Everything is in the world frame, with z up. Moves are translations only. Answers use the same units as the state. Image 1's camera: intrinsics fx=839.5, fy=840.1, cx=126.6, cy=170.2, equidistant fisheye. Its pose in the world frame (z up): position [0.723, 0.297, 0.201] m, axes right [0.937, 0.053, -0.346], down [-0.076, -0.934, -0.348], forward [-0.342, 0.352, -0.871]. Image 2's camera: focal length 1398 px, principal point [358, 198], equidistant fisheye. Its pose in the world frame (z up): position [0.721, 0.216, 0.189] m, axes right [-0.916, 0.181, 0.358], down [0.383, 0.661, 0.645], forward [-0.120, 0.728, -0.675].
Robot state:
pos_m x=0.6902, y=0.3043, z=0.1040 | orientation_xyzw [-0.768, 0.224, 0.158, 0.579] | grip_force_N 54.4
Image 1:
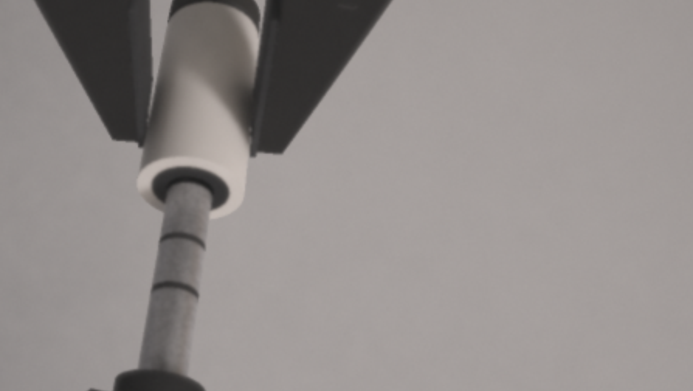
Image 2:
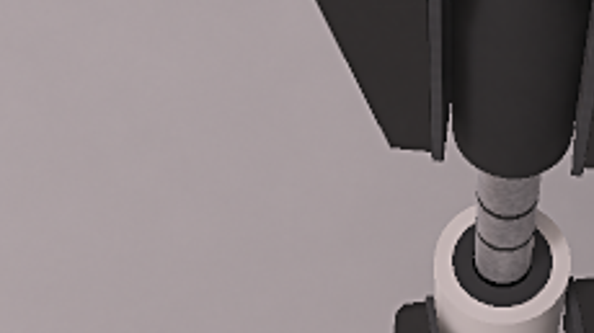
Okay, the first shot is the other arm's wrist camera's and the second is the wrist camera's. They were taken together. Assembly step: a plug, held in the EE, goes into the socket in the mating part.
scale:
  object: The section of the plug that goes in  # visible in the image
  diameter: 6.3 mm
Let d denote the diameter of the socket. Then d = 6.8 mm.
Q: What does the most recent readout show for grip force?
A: 54.4 N
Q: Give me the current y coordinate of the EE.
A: 0.3043 m
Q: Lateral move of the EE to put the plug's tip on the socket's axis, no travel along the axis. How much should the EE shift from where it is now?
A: x=0.0000, y=0.0000, z=0.0000
